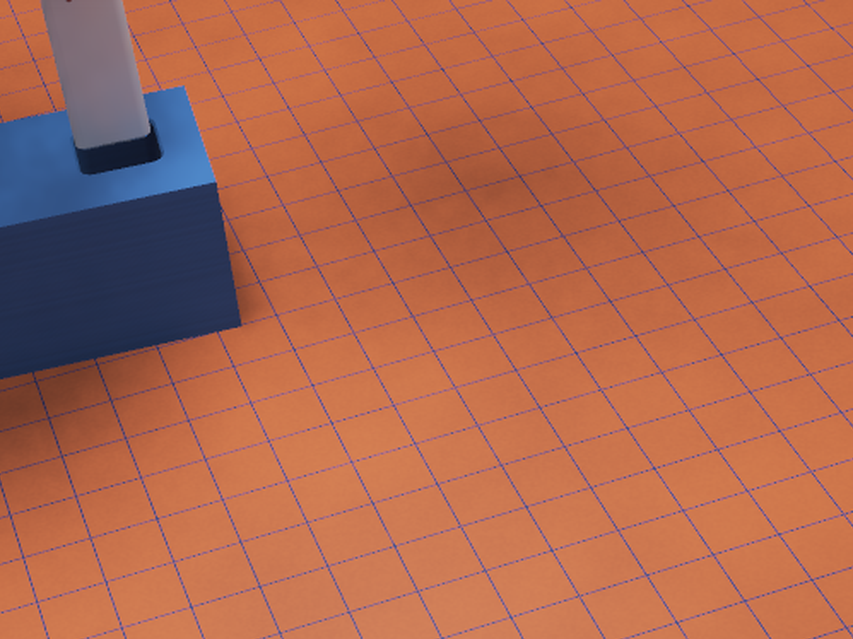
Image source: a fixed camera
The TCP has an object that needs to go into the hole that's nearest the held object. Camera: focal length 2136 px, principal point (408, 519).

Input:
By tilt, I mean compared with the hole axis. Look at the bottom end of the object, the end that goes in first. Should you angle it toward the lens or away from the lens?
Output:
away

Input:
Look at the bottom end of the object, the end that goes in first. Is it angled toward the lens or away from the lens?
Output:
toward

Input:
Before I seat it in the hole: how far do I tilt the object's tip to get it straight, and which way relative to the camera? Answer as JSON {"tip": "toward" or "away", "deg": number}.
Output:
{"tip": "away", "deg": 3}

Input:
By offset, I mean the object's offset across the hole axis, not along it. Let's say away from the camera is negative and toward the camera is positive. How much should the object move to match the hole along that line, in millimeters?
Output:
+3.9 mm

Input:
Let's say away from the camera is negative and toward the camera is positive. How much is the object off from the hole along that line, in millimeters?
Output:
-3.9 mm

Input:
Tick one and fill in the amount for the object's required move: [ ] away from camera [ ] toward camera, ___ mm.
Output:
Toward camera, 3.9 mm
